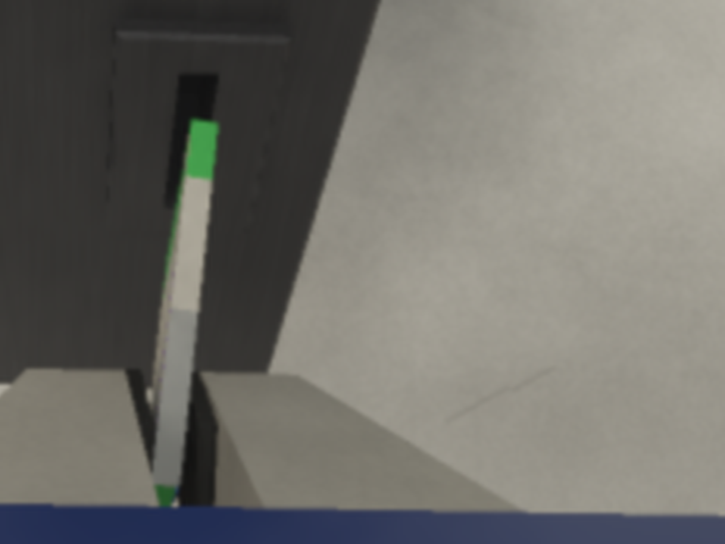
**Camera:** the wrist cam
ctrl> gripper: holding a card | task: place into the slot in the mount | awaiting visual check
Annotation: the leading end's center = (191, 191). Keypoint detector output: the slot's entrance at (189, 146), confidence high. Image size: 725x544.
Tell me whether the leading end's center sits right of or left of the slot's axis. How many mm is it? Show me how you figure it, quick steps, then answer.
Leading end at (191, 191), slot at (189, 146)
Gap along the axis ≈ 4.5 mm
Pushed straight in, it lands at (191, 146)
Its miss has a component of 2.1 px right
Scale that way ≈ 11.13 px/mm
Offset = 2.1 / 11.13 = 0.2 mm
So: right, 0.2 mm
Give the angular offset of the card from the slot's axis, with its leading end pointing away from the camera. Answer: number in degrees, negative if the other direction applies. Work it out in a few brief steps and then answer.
If it were straight, the card would be seen about 63° from end-on
It's seen about 60° from end-on
Its back end leans 63 - 60 = 3° closer to the camera, so its leading end points farther from the camera
So: 3
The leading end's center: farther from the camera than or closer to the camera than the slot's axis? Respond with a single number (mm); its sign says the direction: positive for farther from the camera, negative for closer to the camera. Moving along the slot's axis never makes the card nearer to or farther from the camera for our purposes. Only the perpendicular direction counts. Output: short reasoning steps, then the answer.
Leading end at (191, 191), slot at (189, 146)
Gap along the axis ≈ 4.5 mm
Pushed straight in, it lands at (191, 146)
Its miss has a component of 0.4 px farther from the camera
Scale that way ≈ 5.35 px/mm
Offset = 0.4 / 5.35 = 0.1 mm
So: 0.1
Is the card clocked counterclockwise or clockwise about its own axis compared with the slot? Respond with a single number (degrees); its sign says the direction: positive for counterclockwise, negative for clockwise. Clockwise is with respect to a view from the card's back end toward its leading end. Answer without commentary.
-2
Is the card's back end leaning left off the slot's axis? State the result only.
yes
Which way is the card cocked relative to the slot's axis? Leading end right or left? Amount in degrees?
right, 5 deg
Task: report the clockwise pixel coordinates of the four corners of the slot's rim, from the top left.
(179, 72), (219, 74), (197, 209), (163, 208)
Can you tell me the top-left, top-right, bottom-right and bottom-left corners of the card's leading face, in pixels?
(192, 118), (217, 121), (190, 255), (168, 252)
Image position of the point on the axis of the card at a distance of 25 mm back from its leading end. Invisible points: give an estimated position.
(161, 454)
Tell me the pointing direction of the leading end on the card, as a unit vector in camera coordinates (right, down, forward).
[0.11, -0.89, 0.45]
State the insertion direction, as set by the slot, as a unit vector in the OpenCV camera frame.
[0.02, -0.91, 0.41]
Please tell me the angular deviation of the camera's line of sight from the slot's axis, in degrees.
61 deg
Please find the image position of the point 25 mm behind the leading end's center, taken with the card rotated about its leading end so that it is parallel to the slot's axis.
(190, 460)
